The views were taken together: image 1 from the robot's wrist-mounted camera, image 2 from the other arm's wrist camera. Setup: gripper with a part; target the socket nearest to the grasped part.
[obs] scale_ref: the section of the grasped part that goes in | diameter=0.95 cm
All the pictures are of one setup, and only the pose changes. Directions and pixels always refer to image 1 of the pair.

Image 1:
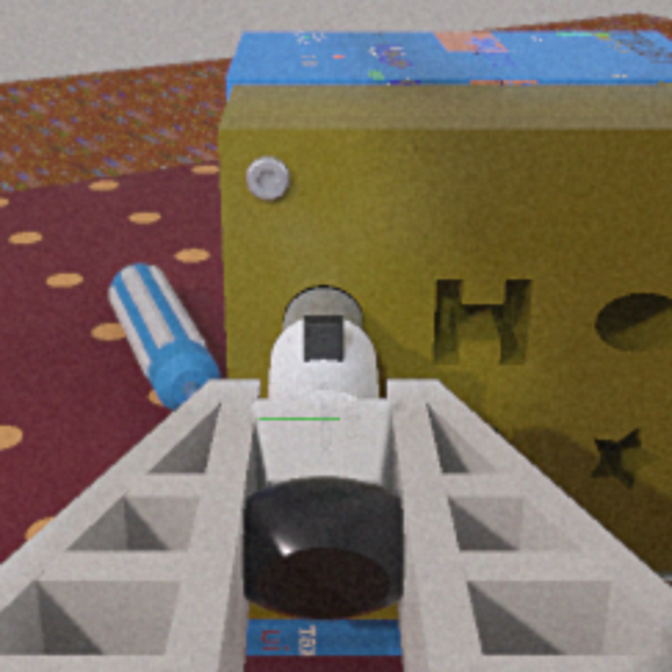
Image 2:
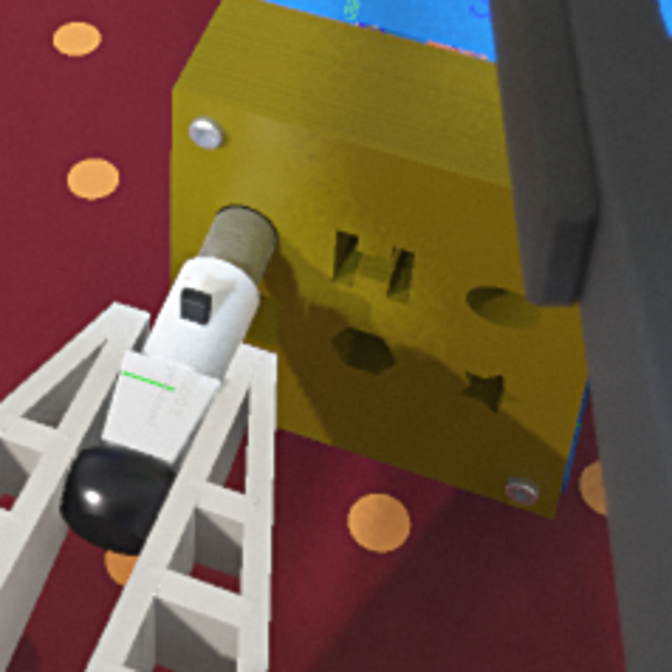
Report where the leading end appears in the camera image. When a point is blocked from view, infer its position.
[323, 323]
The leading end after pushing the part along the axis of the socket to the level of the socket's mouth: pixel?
[323, 322]
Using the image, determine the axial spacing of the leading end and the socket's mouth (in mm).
0

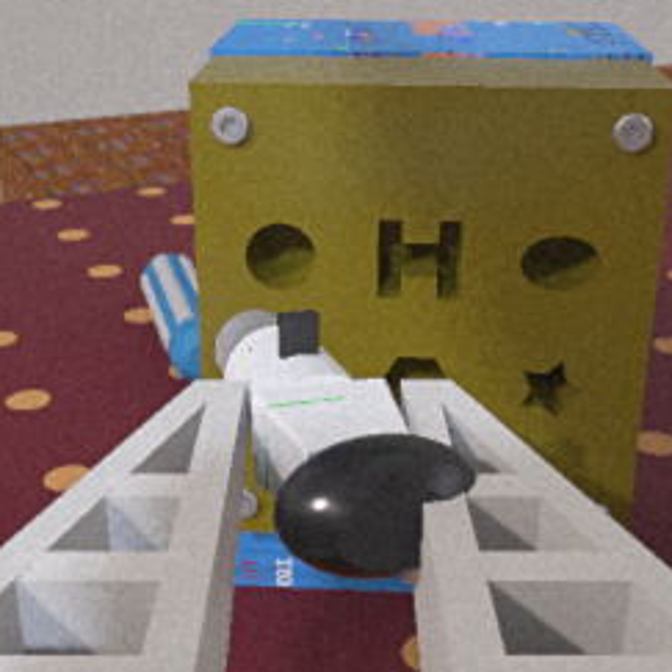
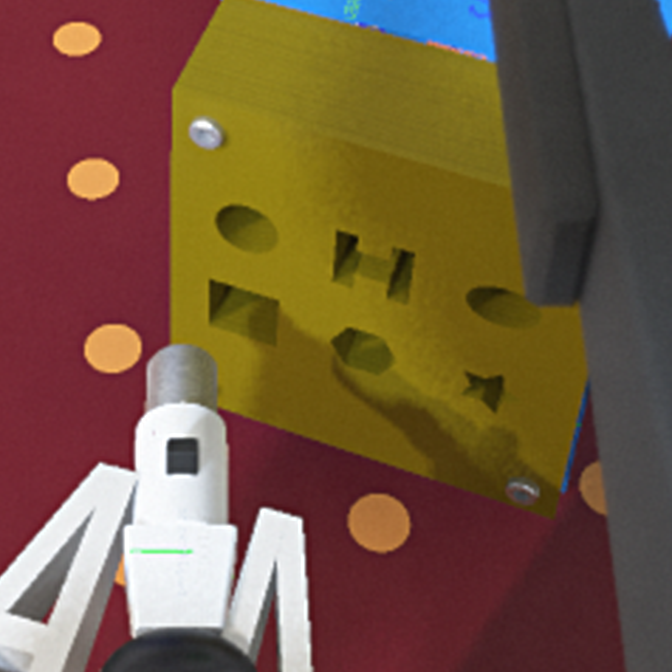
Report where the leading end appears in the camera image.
[252, 347]
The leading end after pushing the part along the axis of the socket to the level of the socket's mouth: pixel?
[273, 282]
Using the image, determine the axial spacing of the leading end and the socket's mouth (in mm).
22

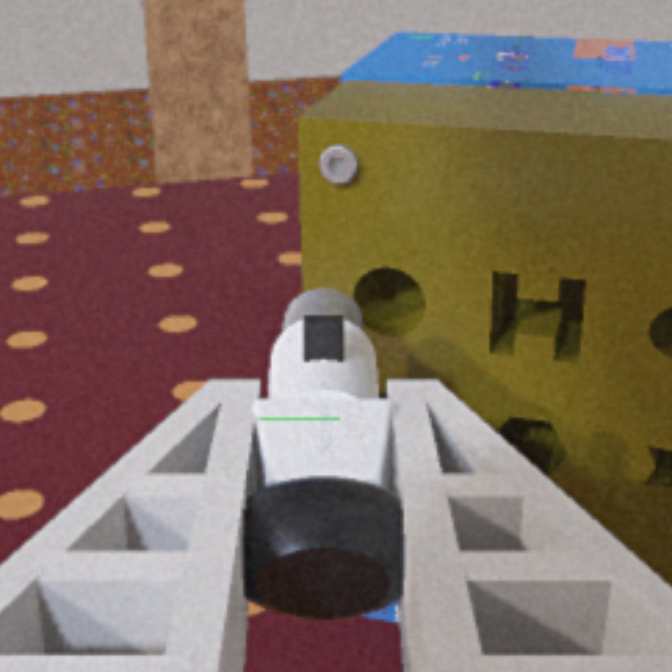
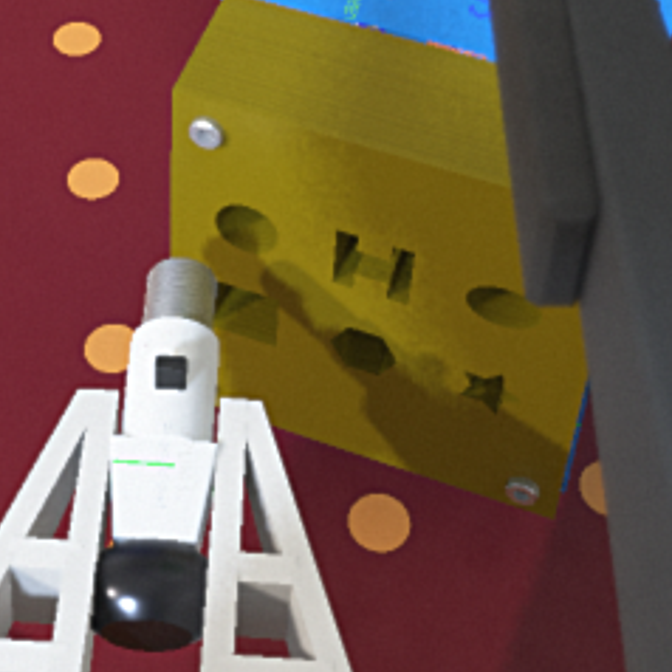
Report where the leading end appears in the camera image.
[323, 323]
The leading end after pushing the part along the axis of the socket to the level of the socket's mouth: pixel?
[353, 282]
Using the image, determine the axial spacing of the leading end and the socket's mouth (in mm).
13

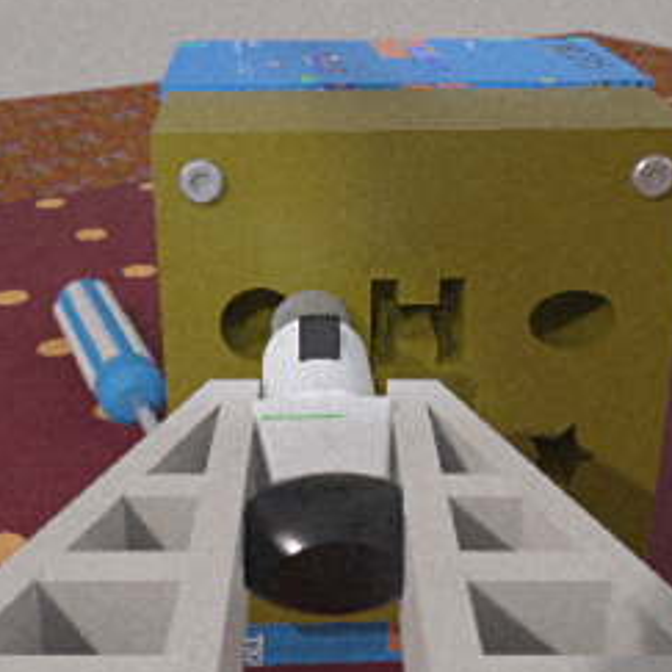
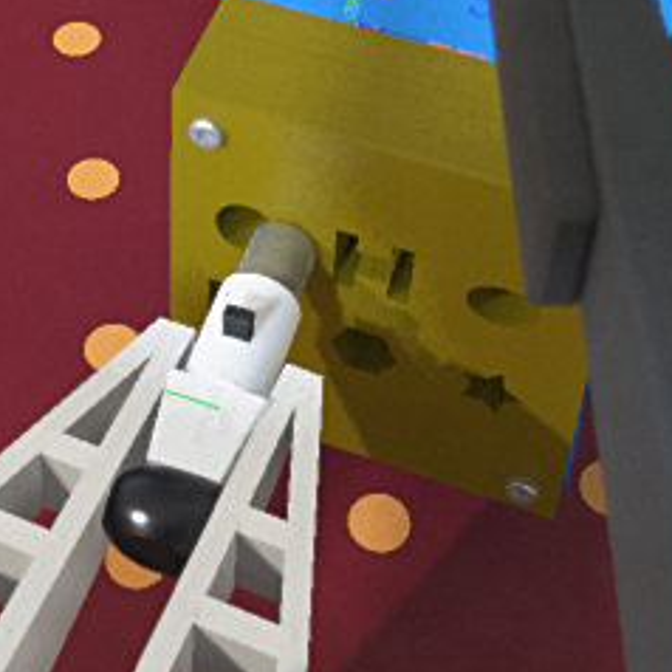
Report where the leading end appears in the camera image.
[311, 325]
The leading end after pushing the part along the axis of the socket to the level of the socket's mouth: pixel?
[311, 323]
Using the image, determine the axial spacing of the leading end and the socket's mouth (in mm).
1
